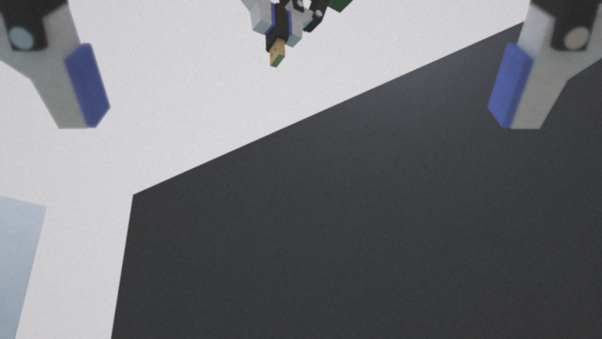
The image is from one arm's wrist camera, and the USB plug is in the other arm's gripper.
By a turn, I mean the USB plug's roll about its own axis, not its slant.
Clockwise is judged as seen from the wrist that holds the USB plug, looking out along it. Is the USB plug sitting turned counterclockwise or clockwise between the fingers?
clockwise

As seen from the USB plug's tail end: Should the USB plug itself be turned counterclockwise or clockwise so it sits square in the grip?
counterclockwise
